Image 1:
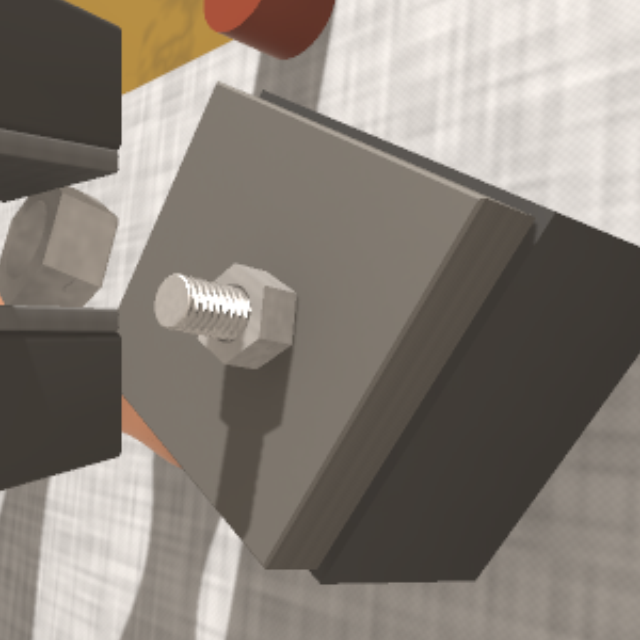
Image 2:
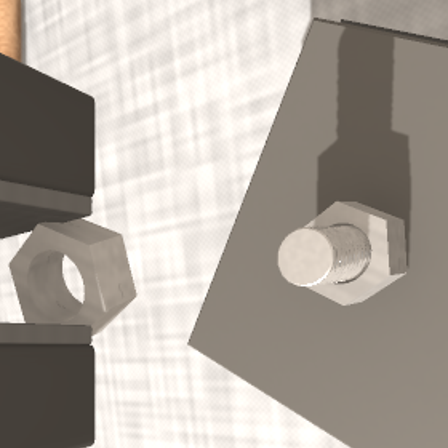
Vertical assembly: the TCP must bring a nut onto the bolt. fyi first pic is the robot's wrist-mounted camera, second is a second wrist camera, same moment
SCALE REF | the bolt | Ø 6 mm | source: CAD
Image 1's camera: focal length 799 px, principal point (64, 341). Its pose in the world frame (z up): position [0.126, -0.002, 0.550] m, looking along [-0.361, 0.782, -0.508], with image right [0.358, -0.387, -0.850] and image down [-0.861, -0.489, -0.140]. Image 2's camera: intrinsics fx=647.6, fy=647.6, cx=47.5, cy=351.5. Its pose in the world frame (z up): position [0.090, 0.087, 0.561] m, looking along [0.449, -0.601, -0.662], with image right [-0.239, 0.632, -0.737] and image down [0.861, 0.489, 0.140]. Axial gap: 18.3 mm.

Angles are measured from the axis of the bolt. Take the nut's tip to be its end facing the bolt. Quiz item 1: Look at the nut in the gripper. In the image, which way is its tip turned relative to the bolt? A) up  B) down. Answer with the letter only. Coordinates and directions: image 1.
B

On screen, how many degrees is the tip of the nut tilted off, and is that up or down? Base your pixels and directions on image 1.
9°, down

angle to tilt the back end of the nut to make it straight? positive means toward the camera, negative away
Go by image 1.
+7°

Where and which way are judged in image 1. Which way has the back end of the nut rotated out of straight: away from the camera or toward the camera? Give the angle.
Away from the camera, 7°

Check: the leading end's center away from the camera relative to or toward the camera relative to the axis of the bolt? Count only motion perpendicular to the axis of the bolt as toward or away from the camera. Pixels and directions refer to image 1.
toward

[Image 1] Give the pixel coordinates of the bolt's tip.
(170, 301)

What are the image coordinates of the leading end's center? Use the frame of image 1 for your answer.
(82, 263)

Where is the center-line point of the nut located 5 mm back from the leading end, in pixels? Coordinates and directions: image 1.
(26, 240)

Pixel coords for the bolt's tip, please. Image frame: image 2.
(303, 257)

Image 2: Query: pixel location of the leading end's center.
(89, 273)

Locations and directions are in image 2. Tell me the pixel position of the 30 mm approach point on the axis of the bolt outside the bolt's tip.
(92, 276)

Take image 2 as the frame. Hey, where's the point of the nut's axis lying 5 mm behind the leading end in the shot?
(55, 286)

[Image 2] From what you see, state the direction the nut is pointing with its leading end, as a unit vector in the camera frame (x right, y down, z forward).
[0.64, -0.31, 0.70]

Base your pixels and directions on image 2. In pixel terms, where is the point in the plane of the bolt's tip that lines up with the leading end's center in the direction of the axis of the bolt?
(203, 263)

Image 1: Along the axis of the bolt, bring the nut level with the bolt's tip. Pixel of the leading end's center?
(250, 301)
